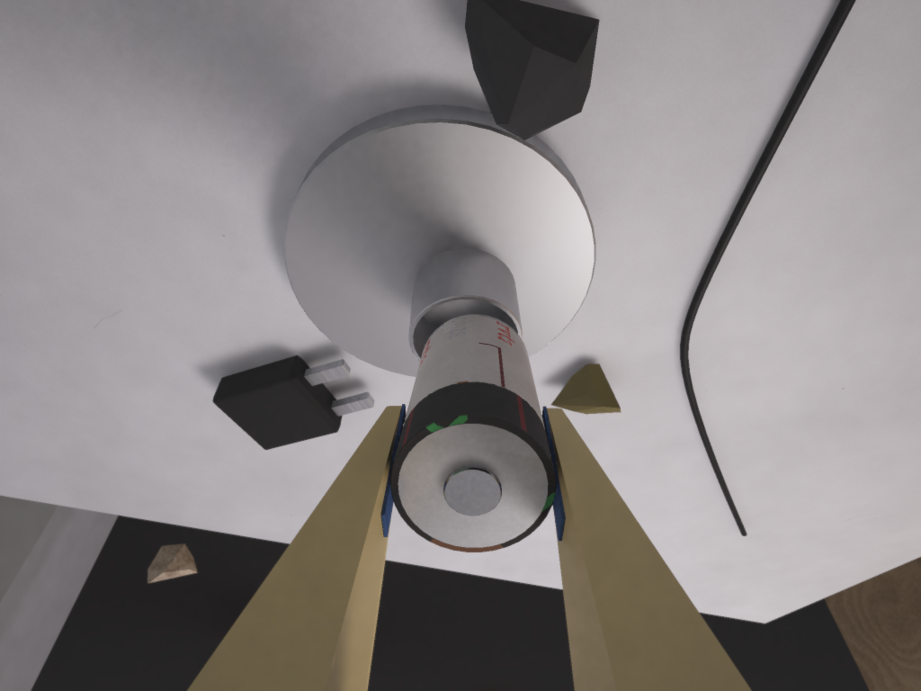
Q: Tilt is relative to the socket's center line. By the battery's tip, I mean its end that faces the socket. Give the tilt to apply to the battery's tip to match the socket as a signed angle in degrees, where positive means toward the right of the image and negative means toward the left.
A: -2°
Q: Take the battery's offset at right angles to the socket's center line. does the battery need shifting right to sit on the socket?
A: no
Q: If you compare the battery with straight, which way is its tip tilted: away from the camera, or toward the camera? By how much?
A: Away from the camera, 22 degrees
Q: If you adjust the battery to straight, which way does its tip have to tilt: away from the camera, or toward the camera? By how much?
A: Toward the camera, 22 degrees
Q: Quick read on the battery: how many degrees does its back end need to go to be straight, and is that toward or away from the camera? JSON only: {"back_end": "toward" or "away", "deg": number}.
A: {"back_end": "away", "deg": 22}
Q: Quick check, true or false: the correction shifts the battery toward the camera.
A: True
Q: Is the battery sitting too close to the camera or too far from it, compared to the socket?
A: Too far
